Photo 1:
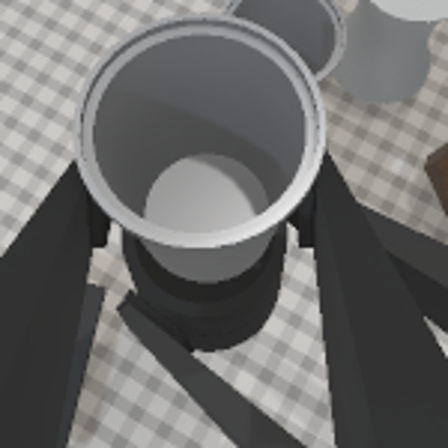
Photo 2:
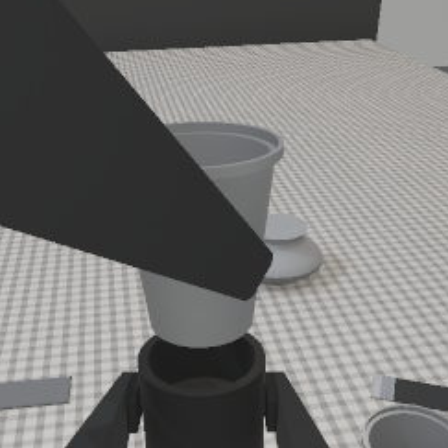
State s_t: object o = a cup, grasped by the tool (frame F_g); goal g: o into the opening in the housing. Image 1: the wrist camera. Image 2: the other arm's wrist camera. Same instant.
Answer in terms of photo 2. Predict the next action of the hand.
It's lined up and straight, so push it straight in.
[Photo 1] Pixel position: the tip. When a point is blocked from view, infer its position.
(207, 214)
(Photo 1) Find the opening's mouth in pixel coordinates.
(204, 231)
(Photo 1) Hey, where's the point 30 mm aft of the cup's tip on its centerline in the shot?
(201, 149)
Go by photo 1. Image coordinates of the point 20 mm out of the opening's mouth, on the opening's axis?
(200, 195)
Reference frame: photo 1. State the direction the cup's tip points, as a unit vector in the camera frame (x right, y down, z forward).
[0.03, 0.48, 0.88]
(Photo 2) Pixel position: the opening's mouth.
(201, 355)
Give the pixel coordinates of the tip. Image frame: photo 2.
(201, 318)
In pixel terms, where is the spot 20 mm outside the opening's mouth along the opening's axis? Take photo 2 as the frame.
(198, 280)
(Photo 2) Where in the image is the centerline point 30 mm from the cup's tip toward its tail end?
(196, 190)
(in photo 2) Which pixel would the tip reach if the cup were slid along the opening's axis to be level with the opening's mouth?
(203, 357)
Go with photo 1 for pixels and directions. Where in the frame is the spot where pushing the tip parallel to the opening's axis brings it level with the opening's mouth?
(208, 232)
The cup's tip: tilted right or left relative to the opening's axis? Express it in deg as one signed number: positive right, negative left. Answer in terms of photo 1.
0
